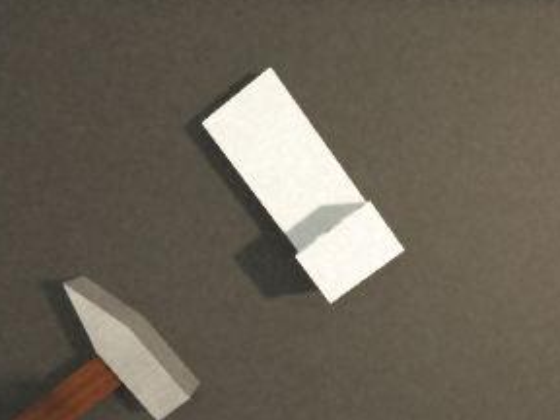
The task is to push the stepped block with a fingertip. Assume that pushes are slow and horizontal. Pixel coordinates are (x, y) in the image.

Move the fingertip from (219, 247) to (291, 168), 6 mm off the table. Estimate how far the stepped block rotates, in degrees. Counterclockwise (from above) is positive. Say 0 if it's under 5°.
-33
